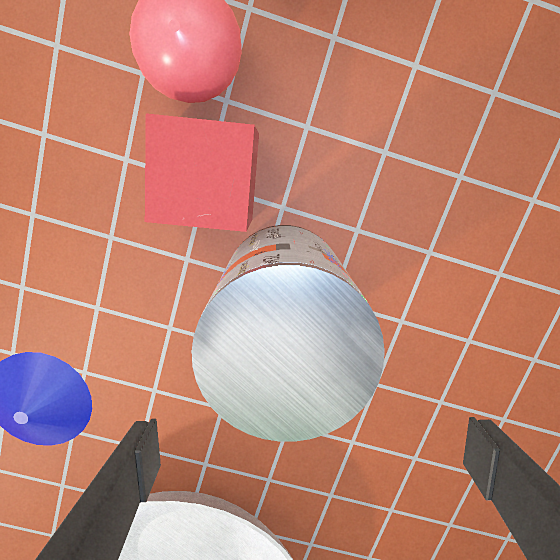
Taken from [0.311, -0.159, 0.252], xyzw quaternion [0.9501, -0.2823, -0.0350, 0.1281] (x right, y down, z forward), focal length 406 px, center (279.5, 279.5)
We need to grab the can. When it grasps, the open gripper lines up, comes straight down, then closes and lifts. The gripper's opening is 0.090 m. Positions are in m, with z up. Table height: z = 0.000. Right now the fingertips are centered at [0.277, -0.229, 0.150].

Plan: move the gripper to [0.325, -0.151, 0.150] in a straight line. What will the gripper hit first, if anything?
Nothing
